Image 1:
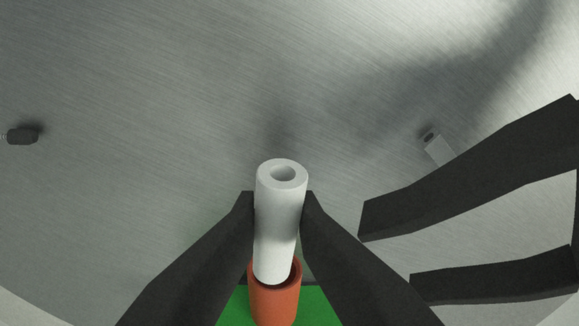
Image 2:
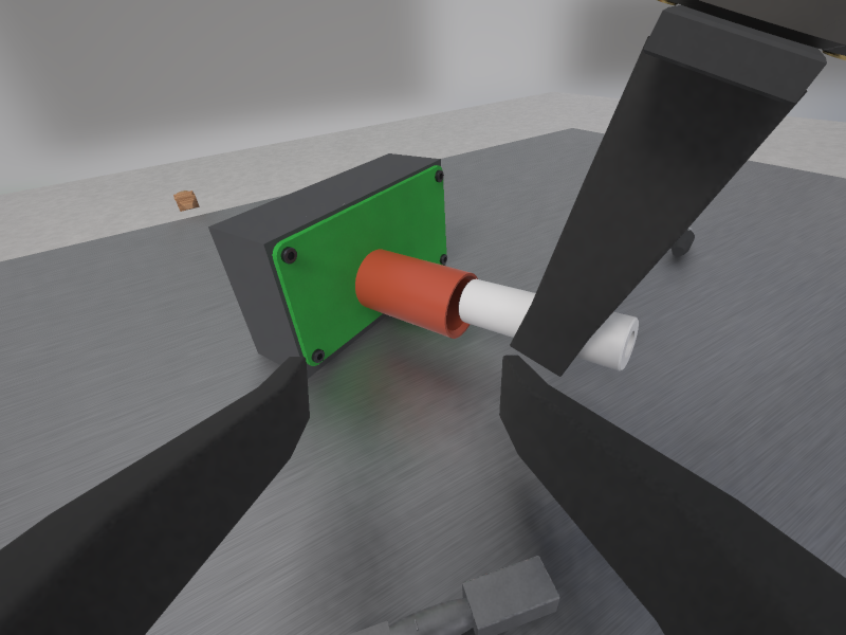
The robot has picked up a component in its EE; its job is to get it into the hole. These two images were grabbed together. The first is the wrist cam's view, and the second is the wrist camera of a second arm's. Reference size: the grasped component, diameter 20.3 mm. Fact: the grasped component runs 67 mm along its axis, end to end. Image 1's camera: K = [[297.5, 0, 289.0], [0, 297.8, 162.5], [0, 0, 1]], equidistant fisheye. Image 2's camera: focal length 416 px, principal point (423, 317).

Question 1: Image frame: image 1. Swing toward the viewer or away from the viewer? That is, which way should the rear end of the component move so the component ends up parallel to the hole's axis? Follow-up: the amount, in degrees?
Away, 4°
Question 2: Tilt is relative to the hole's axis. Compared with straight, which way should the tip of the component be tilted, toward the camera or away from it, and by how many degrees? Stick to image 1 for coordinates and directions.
Toward the camera, 4°
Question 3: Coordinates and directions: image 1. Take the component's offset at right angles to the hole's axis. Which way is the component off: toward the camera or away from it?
Toward the camera, 3 mm.
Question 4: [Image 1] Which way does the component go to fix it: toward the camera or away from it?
Away from the camera, 3 mm.
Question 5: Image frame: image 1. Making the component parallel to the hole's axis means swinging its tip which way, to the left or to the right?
Right
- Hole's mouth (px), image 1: (274, 268)
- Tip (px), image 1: (271, 268)
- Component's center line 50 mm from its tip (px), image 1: (278, 204)
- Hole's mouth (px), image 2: (463, 306)
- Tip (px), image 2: (471, 301)
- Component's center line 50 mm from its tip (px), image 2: (581, 331)
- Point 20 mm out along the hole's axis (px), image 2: (503, 318)
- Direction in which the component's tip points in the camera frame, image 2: [-0.78, -0.26, 0.57]
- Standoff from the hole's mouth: 3 mm
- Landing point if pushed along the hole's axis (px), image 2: (465, 299)
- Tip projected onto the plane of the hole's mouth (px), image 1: (271, 272)
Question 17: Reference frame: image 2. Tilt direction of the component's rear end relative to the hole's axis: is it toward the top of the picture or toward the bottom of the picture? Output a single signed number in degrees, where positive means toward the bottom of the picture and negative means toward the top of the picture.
-1
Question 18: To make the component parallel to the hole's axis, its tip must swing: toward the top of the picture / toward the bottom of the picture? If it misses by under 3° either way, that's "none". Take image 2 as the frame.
none
